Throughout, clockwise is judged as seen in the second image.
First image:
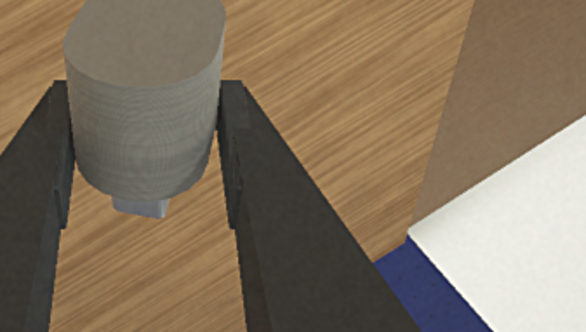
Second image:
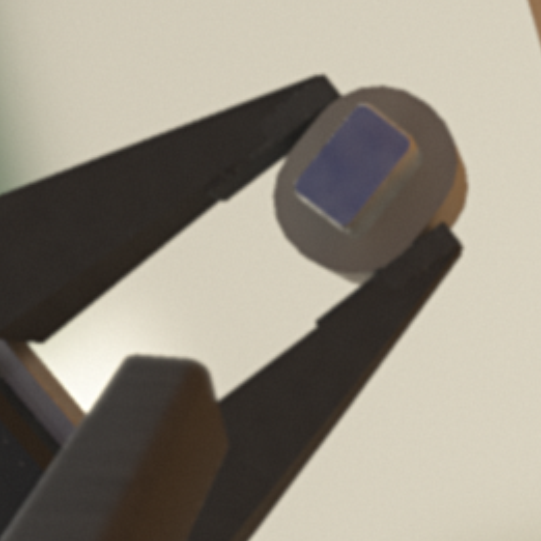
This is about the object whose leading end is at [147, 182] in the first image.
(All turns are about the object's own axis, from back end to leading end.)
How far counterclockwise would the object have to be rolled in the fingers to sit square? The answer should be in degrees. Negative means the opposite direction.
-13
